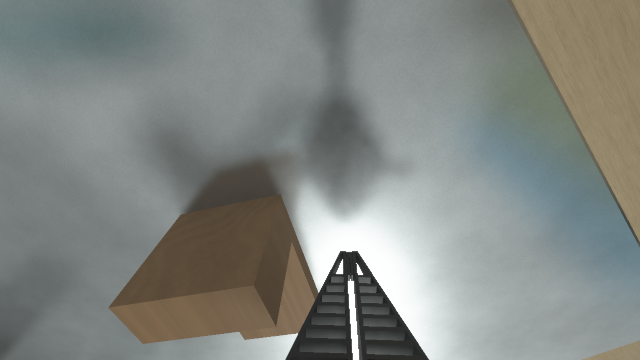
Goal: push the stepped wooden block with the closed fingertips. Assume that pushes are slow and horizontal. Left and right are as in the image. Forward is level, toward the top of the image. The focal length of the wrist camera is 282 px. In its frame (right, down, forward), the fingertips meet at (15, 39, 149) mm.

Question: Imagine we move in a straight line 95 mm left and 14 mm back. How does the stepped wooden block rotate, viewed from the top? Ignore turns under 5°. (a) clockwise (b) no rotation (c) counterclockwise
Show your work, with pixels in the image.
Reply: The push goes from (348, 254) to (178, 268).
In the image, it goes mostly left.
The center of mass is at (240, 273). Projected to the push's height, it's at (244, 263).
The push's line passes through the center of mass.
Pushing left, through the center of mass, slides it with almost no turn.
Answer: b

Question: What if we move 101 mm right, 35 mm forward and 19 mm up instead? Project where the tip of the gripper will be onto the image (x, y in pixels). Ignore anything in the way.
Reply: (610, 230)

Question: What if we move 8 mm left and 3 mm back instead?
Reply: (333, 258)

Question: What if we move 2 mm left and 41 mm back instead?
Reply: (342, 304)

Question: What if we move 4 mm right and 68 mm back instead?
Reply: (348, 331)

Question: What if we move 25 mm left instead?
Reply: (302, 253)

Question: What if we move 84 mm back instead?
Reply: (342, 346)
